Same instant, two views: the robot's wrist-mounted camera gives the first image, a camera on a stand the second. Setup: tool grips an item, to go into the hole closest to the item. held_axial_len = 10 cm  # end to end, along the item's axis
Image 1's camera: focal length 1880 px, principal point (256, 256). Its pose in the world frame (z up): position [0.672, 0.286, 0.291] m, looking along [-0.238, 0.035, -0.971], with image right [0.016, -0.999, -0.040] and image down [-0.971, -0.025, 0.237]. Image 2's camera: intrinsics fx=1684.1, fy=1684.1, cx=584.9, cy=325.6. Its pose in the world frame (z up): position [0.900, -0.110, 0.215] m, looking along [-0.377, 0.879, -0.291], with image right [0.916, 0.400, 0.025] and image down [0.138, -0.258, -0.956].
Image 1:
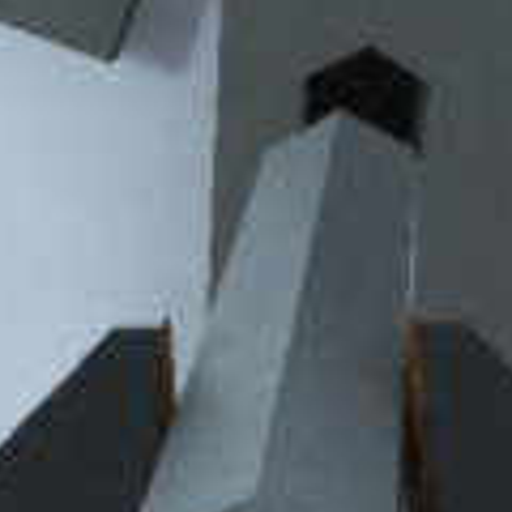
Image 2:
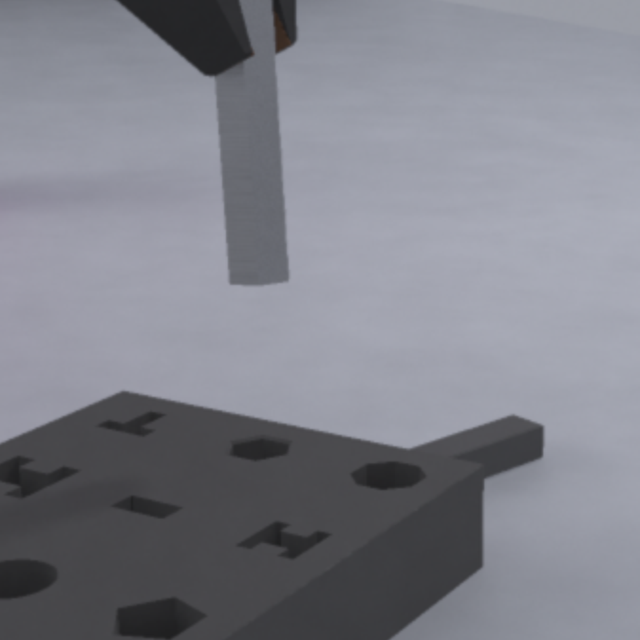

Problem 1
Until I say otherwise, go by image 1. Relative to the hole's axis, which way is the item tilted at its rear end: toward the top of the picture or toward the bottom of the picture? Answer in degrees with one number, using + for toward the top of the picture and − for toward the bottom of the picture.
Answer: -4

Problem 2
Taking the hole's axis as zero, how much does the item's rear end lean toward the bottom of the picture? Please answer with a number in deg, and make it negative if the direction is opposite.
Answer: 4

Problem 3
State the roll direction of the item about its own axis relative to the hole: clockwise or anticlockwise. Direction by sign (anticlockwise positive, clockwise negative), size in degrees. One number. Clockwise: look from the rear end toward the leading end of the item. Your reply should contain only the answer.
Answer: 4
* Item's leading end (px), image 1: (341, 192)
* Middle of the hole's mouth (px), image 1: (365, 116)
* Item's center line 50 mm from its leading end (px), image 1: (312, 351)
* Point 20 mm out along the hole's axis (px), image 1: (368, 142)
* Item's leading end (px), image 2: (259, 280)
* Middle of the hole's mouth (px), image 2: (259, 447)
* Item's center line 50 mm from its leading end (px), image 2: (248, 106)
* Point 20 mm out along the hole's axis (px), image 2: (257, 383)
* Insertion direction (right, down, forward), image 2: [-0.02, 0.96, 0.29]
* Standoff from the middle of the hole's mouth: 50.6 mm
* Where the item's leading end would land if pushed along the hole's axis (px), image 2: (265, 443)
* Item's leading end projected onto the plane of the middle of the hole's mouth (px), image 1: (340, 118)
